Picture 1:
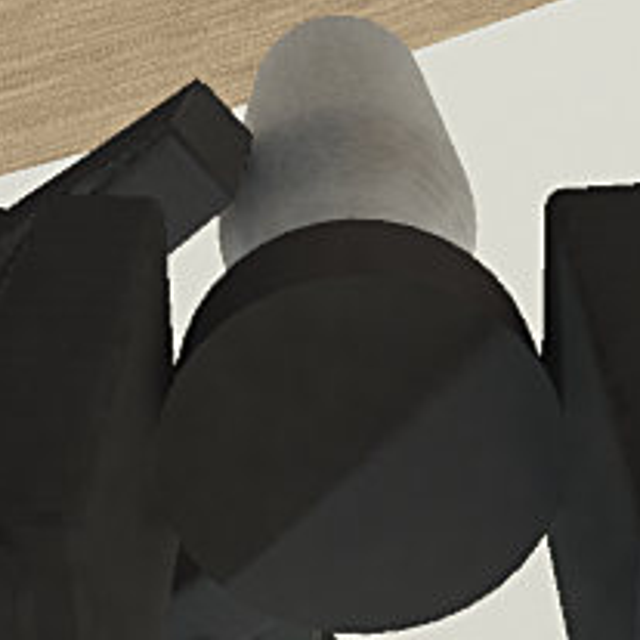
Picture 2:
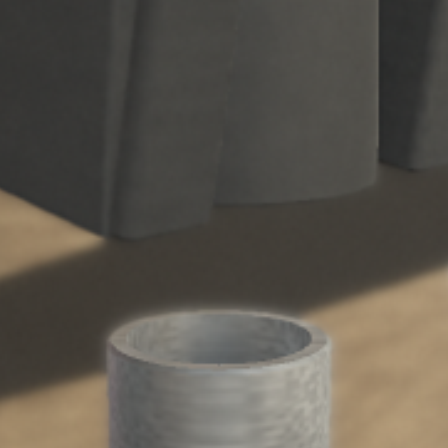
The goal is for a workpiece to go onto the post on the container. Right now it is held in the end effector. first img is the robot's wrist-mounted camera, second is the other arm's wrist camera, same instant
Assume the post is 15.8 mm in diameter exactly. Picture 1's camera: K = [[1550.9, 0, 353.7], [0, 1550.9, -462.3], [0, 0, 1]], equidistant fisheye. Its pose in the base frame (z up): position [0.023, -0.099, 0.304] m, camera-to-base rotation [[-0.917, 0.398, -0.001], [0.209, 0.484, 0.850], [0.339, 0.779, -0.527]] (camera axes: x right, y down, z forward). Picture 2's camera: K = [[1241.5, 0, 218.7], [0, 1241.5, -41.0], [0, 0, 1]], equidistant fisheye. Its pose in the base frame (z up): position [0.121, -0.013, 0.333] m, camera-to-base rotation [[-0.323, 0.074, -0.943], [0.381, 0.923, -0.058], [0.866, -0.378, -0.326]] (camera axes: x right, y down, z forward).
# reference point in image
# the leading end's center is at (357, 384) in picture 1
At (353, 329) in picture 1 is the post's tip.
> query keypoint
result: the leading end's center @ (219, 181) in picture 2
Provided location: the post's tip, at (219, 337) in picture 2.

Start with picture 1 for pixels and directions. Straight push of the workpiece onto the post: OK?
Yes. It's lined up and straight, so push it straight on.

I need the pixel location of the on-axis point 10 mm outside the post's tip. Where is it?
(356, 377)

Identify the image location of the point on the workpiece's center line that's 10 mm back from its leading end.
(360, 444)

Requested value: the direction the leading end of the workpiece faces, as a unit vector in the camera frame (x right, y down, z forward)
[-0.02, 0.20, 0.98]

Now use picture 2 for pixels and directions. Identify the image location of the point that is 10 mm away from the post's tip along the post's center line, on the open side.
(219, 197)

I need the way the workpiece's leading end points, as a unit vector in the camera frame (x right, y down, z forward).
[0.00, 1.00, -0.02]

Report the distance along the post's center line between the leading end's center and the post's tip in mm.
11.1 mm

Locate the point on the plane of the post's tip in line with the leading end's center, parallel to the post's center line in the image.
(219, 337)

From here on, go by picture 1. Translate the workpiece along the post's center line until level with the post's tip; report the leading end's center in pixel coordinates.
(353, 329)
